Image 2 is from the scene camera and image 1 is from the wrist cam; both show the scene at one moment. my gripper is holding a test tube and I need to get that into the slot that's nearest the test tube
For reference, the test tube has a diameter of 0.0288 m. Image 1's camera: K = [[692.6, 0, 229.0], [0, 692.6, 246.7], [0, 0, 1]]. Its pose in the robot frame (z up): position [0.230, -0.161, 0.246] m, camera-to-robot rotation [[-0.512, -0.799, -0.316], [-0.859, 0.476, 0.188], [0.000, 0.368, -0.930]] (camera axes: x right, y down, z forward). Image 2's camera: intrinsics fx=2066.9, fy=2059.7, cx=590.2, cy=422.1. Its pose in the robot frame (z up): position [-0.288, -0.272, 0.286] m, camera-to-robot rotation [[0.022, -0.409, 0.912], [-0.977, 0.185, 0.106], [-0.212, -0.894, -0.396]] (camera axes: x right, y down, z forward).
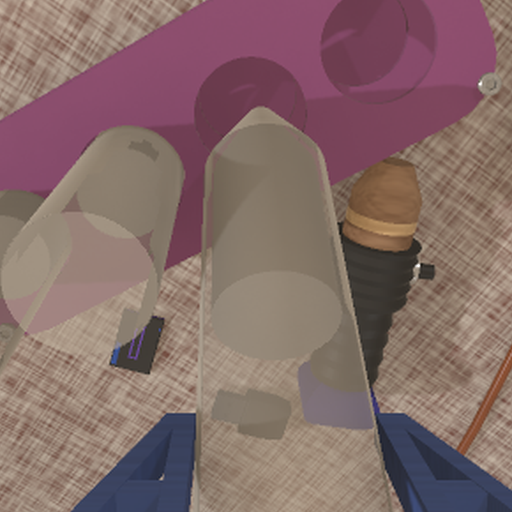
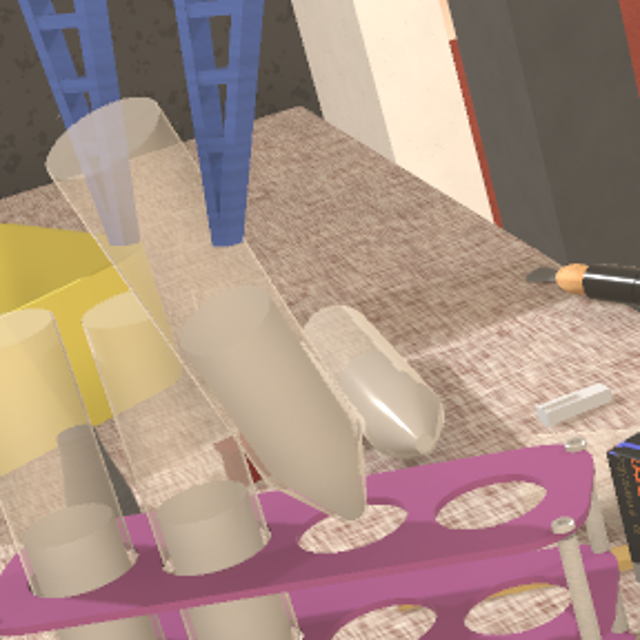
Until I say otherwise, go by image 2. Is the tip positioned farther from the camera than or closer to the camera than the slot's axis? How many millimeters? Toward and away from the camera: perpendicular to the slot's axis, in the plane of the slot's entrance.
2.1 mm closer

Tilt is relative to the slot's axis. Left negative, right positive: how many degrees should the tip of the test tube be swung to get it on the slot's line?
-14°

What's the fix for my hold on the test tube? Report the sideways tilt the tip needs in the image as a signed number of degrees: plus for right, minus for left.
-14°

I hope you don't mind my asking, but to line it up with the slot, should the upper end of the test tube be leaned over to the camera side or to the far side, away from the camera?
Far side

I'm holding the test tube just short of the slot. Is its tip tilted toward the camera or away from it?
Away from the camera.

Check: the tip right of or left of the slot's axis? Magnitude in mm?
1.6 mm right
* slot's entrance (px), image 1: x=250, y=114
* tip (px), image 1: x=260, y=118
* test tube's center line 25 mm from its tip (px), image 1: x=265, y=174
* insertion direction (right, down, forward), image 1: [0.00, -0.37, 0.93]
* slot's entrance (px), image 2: x=351, y=524
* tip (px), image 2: x=355, y=514
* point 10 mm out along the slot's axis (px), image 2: x=341, y=491
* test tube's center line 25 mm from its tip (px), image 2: x=311, y=449
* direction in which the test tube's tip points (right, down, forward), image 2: [0.37, 0.69, 0.62]
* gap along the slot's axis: 3.5 mm
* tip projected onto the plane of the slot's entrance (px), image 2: x=358, y=525
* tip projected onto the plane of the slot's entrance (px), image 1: x=260, y=116
